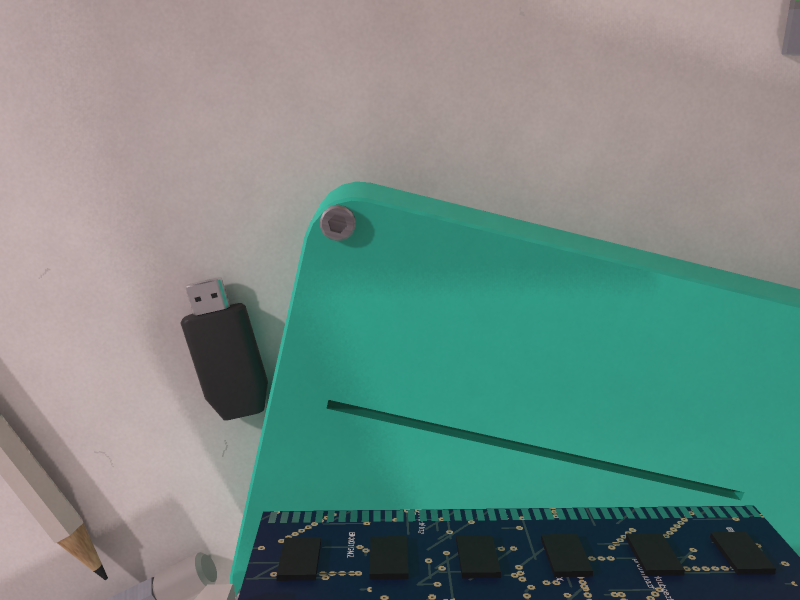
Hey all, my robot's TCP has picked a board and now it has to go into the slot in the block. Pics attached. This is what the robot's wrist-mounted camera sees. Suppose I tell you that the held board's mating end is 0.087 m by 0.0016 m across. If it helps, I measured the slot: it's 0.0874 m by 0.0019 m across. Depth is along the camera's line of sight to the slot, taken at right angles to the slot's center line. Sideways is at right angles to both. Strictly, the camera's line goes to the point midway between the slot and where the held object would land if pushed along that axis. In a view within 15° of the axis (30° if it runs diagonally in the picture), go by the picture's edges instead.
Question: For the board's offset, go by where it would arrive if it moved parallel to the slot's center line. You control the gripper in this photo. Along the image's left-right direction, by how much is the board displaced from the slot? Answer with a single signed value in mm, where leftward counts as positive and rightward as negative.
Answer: +9.2 mm
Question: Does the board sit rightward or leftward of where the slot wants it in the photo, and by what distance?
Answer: Leftward, 9.2 mm
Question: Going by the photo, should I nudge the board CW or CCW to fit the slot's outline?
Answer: Nudge it 14.1° CW.
